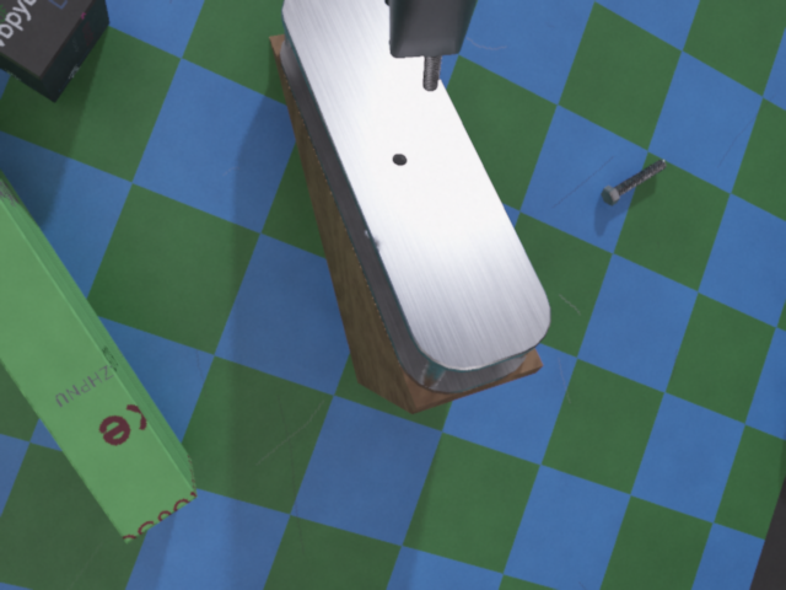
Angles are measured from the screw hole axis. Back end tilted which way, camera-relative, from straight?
Toward the camera.
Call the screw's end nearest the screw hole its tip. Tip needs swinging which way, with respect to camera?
Toward the camera.
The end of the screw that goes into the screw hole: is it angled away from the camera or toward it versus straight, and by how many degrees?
Away from the camera, 11°
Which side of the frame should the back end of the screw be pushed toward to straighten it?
Right
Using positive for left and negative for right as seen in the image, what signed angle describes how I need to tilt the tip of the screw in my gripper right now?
6°
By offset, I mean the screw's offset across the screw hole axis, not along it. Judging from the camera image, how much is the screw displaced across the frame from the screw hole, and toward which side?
2.3 mm toward the right
